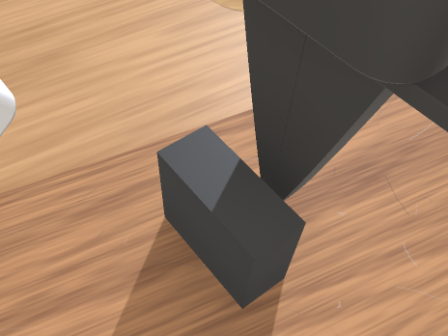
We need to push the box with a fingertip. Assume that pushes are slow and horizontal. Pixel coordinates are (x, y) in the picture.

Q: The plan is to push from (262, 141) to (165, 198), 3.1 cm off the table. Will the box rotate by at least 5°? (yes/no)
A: yes
